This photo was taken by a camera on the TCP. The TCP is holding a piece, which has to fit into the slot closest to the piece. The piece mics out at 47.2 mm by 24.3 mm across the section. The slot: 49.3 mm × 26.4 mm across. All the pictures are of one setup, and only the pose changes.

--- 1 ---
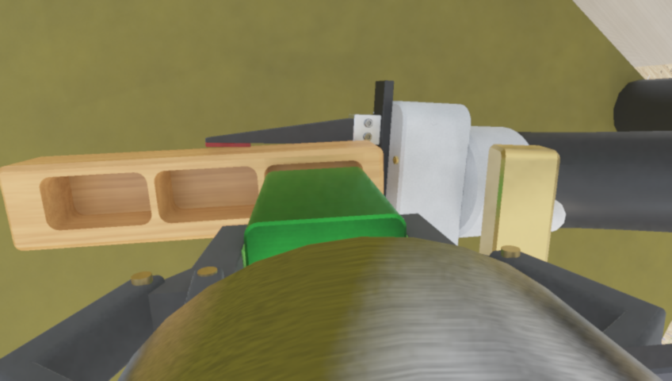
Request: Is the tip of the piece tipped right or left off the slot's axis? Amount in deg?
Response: 0°
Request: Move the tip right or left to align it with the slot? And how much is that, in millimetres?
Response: 0 mm
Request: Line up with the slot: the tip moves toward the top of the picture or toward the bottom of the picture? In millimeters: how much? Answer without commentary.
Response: 0 mm
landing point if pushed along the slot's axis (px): [315, 188]

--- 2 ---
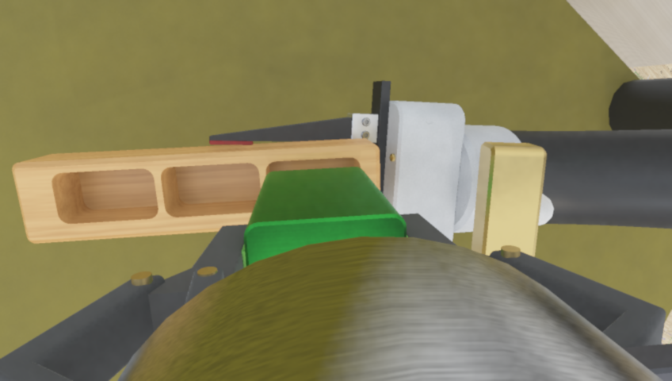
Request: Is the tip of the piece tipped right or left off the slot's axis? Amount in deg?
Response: 0°
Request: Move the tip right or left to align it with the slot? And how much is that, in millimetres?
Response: 0 mm
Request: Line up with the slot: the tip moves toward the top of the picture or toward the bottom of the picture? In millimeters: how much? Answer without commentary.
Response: 0 mm
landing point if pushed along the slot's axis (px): [314, 184]

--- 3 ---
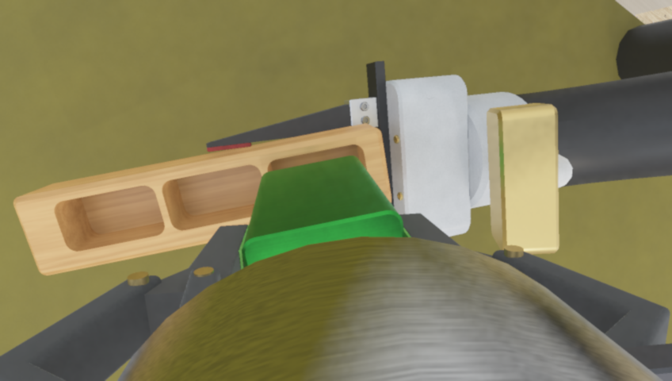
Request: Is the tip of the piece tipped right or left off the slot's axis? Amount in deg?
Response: 1° left
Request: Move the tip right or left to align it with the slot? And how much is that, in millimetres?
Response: 3 mm right
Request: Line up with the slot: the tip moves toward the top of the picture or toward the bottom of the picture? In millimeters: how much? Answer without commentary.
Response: 2 mm up
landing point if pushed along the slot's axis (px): [313, 181]

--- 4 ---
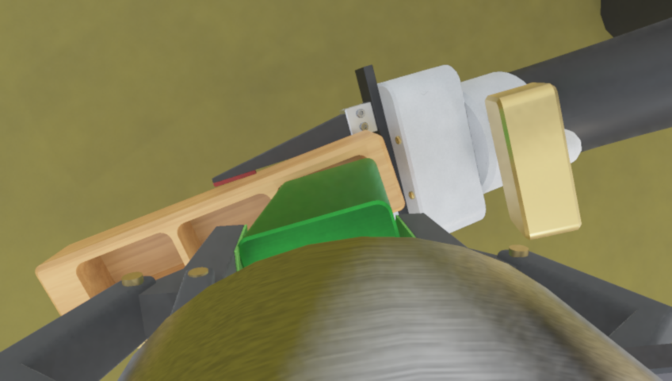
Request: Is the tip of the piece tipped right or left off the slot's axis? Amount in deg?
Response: 9° right
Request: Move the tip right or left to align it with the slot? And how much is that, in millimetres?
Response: 1 mm left
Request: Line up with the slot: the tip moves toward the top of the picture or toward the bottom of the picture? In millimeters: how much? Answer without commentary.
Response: 3 mm down
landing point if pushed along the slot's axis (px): [330, 188]

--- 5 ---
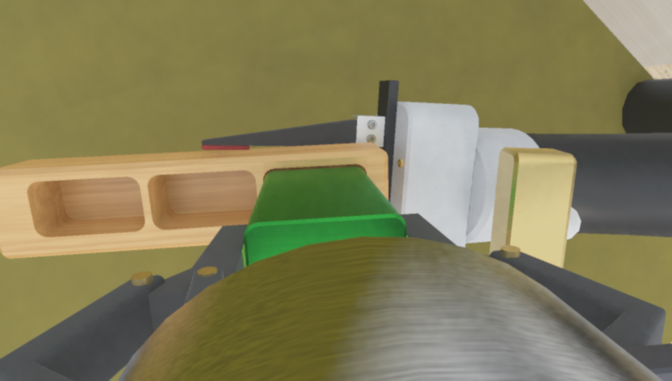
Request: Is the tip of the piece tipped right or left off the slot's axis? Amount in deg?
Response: 0°
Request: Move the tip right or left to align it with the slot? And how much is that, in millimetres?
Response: 0 mm
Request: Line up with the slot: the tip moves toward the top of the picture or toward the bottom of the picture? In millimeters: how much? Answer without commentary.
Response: 0 mm
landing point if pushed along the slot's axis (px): [315, 193]

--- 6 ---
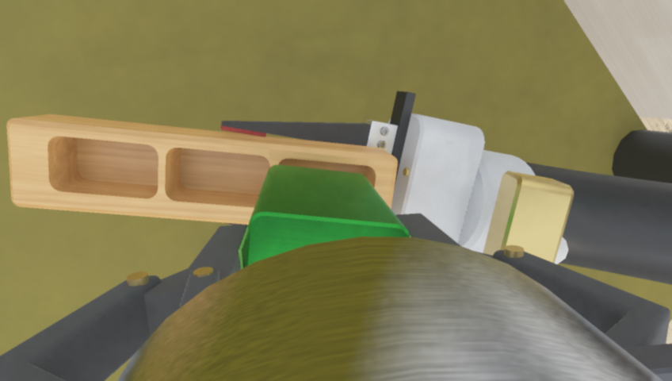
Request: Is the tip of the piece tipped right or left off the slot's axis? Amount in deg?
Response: 0°
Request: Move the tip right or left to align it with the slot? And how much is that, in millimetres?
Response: 5 mm right
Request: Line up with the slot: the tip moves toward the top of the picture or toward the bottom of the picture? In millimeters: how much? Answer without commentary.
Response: 0 mm
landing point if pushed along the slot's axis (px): [315, 188]

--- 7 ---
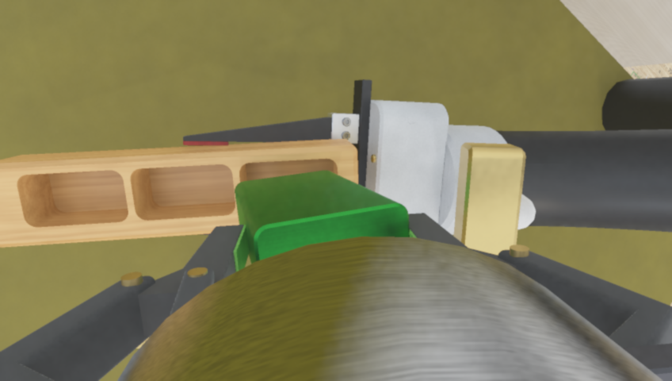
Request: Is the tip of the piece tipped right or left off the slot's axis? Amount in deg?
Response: 12° left
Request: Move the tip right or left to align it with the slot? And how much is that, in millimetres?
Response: 1 mm right
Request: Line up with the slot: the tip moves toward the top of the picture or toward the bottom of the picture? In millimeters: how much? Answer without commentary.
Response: 3 mm up
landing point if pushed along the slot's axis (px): [288, 192]

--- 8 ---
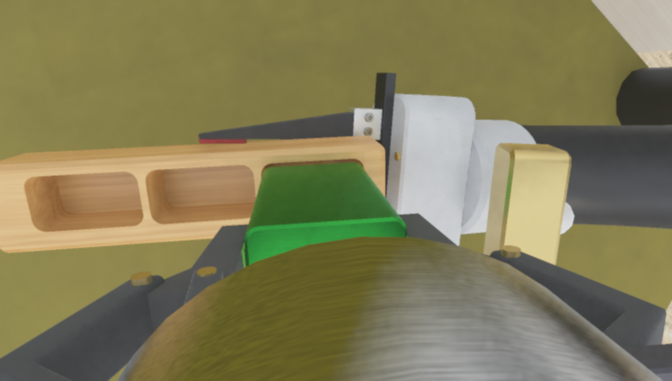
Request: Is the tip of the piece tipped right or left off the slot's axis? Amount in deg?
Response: 0°
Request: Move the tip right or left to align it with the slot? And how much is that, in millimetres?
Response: 0 mm
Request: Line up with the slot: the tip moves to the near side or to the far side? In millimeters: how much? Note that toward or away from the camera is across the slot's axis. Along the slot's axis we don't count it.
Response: 0 mm
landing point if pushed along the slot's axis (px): [313, 187]
